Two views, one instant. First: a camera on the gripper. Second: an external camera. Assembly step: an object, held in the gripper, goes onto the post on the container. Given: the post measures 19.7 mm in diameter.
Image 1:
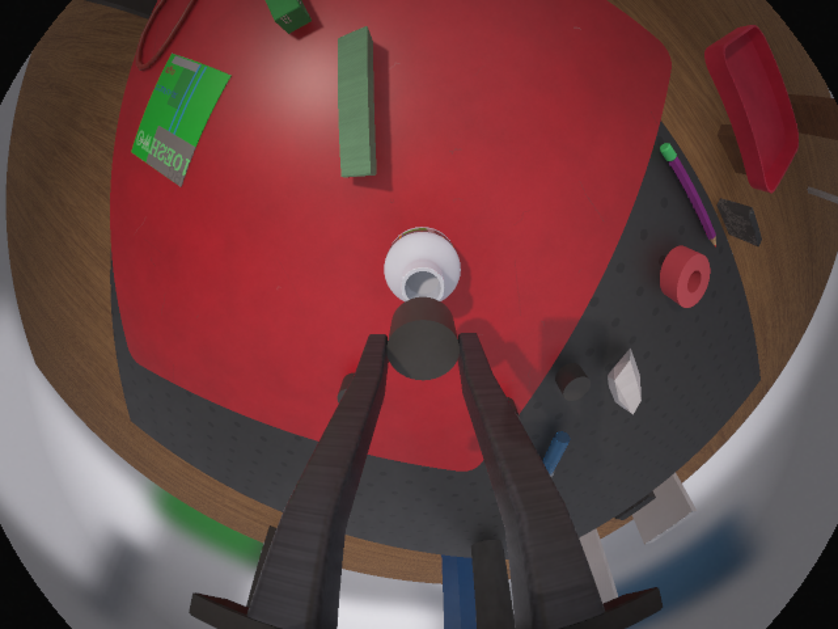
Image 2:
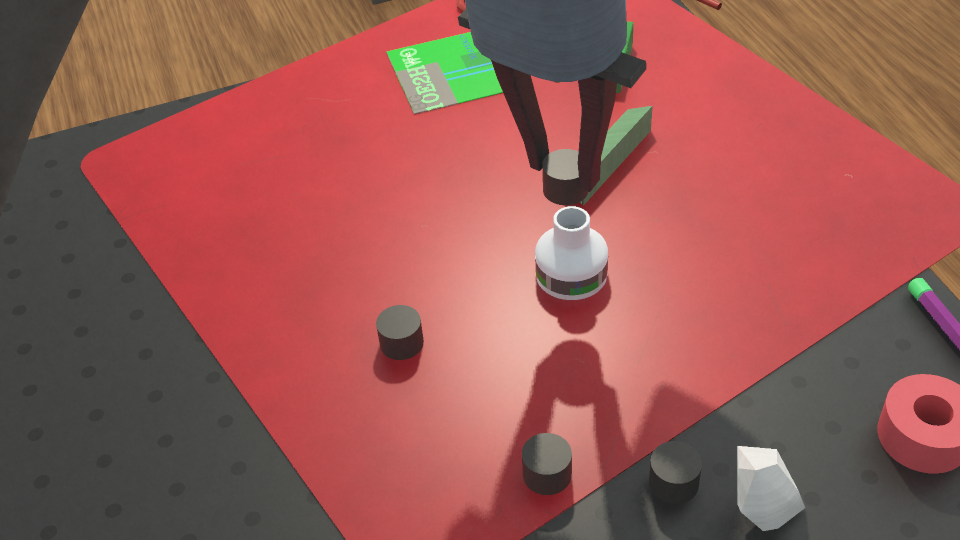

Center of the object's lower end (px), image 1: (422, 325)
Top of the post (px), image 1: (422, 288)
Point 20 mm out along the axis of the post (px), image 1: (423, 307)
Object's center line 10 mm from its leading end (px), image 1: (422, 339)
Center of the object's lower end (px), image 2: (565, 190)
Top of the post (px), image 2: (571, 218)
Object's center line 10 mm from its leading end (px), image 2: (565, 175)
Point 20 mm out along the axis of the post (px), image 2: (571, 191)
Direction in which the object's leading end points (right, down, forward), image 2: [0.06, 0.69, 0.72]
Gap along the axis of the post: 25 mm
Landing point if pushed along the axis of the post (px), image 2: (565, 224)
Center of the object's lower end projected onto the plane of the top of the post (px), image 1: (422, 299)
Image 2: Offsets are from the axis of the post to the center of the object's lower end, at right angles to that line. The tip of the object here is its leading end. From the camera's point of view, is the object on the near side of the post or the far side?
The near side.
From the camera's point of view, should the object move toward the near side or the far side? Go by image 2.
Toward the far side.
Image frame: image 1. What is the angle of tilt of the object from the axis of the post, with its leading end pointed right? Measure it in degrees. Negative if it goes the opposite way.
0
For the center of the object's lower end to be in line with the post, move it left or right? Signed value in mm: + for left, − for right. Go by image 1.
0
